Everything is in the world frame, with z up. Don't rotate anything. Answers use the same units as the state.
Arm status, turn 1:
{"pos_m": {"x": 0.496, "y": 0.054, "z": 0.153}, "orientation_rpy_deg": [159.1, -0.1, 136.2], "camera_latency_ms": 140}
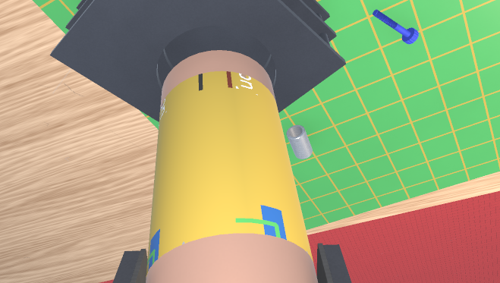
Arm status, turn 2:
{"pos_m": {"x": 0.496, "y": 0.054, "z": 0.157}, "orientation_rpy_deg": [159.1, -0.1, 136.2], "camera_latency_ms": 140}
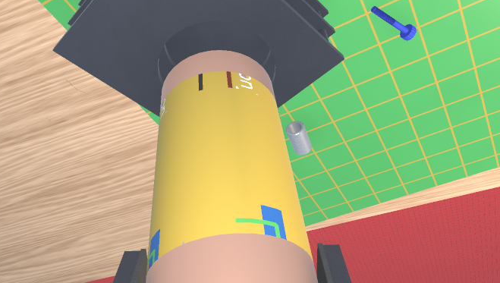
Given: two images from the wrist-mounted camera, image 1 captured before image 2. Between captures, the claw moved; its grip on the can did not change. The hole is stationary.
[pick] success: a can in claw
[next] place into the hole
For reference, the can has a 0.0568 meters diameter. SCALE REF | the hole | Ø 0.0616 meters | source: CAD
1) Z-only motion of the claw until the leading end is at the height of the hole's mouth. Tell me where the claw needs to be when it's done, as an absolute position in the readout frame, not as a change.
{"x": 0.496, "y": 0.054, "z": 0.147}

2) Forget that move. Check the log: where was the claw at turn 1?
{"x": 0.496, "y": 0.054, "z": 0.153}

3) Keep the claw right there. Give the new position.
{"x": 0.496, "y": 0.054, "z": 0.157}

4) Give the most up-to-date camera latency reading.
140 ms
